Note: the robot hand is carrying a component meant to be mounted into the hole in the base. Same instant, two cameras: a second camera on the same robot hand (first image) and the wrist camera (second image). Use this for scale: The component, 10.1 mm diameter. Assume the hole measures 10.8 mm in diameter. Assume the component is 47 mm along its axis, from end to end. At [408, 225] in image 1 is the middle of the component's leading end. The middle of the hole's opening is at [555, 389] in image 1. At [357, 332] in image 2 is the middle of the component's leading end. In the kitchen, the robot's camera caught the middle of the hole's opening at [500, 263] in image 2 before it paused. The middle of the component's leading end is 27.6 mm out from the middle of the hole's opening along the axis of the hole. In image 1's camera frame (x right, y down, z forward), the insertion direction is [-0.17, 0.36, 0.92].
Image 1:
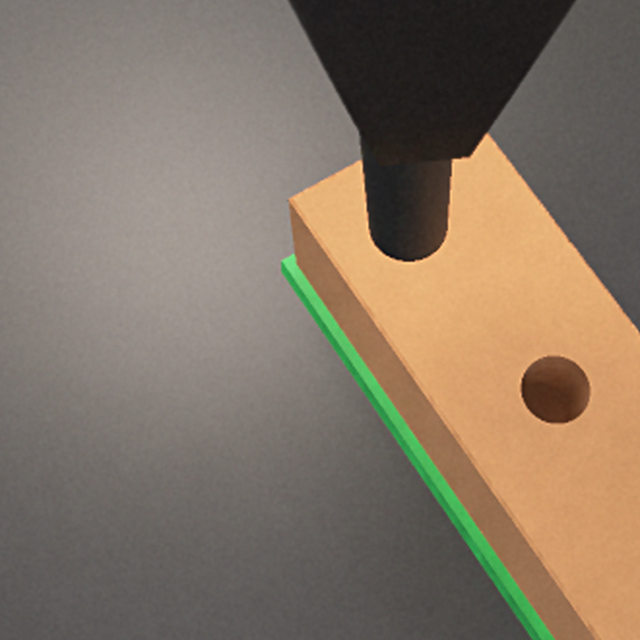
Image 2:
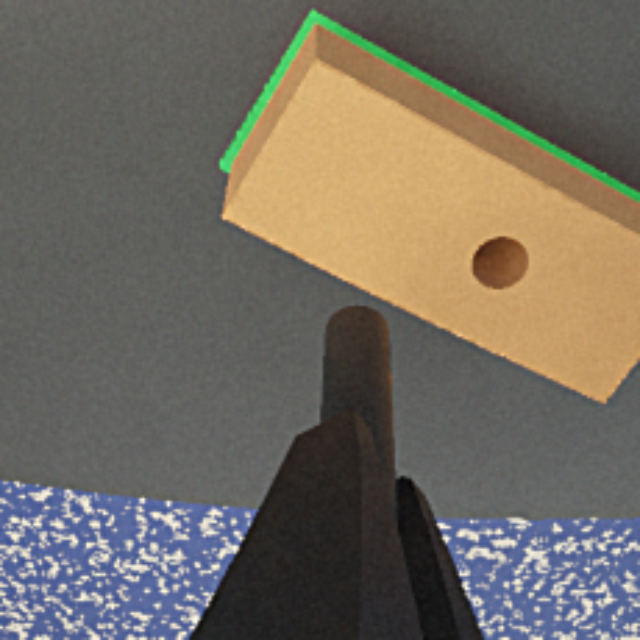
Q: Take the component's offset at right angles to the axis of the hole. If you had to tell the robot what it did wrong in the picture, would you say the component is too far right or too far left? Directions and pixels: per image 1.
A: I'd say it's too far left.
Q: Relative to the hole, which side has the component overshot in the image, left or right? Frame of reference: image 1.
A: Left
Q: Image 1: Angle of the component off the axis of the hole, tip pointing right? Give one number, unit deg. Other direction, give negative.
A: 3
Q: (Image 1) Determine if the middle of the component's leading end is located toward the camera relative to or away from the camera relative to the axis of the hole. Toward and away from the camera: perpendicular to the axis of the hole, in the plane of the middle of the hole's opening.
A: Away
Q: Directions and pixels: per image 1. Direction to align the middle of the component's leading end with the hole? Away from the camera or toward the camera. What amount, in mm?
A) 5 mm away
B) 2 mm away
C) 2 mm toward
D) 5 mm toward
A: D
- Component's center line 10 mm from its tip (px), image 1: [407, 191]
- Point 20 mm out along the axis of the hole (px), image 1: [582, 348]
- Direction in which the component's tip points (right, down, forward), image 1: [-0.11, 0.35, 0.93]
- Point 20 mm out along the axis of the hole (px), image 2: [520, 315]
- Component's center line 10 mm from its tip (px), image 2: [357, 368]
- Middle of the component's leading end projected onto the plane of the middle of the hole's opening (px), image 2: [350, 256]
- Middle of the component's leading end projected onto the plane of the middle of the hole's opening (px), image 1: [399, 301]
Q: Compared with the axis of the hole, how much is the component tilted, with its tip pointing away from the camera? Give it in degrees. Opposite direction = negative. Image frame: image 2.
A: -1
